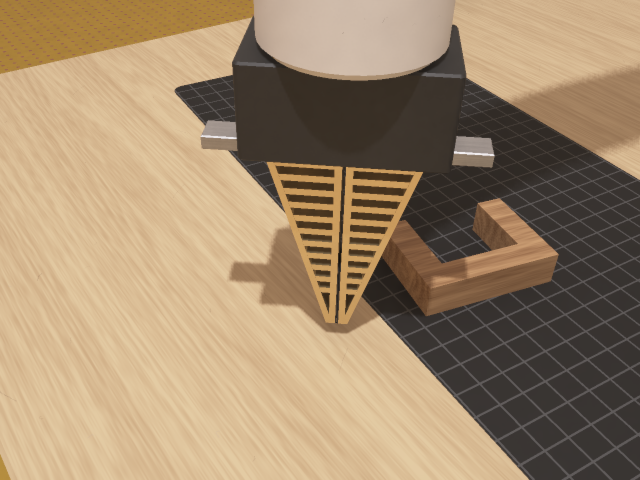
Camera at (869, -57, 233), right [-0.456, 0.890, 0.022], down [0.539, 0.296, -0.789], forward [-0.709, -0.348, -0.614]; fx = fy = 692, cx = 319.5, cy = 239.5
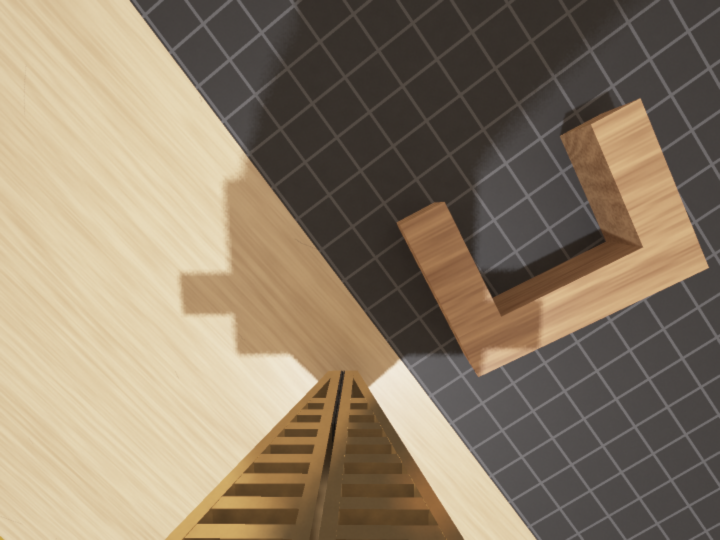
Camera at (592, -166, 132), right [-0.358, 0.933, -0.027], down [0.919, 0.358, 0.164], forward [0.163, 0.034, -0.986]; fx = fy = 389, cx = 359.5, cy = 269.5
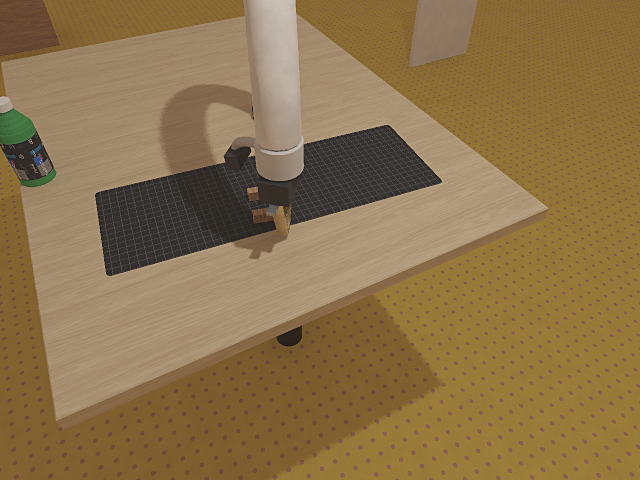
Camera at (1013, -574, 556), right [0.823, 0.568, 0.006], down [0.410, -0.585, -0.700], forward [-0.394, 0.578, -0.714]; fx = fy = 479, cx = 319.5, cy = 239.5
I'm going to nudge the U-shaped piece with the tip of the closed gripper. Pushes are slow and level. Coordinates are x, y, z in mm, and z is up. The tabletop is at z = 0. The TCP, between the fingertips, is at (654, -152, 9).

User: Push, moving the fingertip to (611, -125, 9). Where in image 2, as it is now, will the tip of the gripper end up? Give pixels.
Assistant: (467, 306)

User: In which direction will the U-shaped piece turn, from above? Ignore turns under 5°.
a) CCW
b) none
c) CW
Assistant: b
